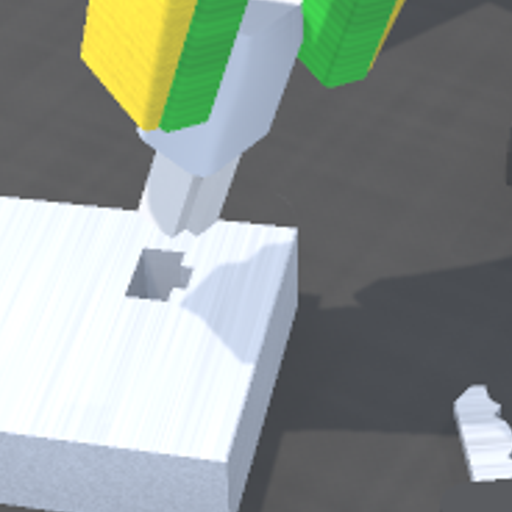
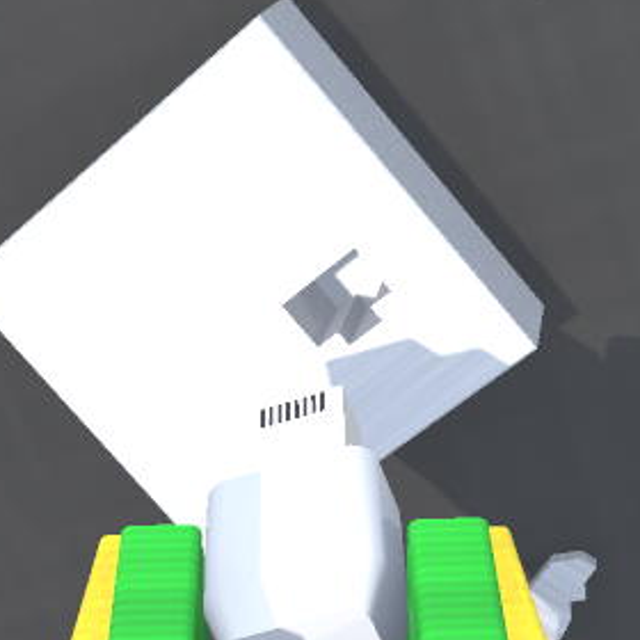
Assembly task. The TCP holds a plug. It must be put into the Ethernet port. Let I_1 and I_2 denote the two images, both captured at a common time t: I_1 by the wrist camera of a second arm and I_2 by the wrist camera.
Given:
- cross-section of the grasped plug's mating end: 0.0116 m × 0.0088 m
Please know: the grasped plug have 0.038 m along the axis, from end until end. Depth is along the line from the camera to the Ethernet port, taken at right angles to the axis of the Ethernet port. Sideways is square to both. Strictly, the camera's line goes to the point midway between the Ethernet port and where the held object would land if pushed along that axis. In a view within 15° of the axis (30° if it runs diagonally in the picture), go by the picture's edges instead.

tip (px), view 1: [177, 209]
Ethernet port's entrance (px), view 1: [155, 274]
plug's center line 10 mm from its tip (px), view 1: [194, 158]
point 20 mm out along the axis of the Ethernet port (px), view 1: [147, 170]
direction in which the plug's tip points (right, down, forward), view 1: [-0.23, 0.57, 0.79]
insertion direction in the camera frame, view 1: [0.06, 0.64, 0.76]
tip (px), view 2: [302, 420]
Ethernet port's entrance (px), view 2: [335, 298]
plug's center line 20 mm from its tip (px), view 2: [304, 536]
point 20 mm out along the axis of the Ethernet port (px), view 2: [304, 355]
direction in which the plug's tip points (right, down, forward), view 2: [-0.01, -0.57, 0.82]
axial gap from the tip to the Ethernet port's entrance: 1.83 cm
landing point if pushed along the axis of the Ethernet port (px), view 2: [330, 363]
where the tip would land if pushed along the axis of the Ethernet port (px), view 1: [183, 304]
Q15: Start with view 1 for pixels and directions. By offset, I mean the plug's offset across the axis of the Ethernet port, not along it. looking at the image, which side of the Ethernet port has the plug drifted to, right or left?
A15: right
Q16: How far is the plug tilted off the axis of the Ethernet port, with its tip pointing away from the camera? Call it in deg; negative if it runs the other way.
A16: 5
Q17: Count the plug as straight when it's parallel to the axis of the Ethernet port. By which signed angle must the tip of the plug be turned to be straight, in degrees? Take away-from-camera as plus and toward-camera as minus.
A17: -5°
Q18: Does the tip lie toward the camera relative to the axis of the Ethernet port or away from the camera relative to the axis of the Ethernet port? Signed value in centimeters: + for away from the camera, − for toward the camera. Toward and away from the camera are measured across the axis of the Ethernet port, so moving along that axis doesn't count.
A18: -0.75
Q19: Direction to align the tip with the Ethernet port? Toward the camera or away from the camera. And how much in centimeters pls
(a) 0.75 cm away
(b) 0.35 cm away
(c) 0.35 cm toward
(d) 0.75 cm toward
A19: a
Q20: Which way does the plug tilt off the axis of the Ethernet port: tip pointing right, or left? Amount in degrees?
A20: left, 17°
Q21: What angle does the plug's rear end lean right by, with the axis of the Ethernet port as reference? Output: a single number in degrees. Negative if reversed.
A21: 17
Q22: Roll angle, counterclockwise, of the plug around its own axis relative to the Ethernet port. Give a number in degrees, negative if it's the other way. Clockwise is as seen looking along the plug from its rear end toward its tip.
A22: -23
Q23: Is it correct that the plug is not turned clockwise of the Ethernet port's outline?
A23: No
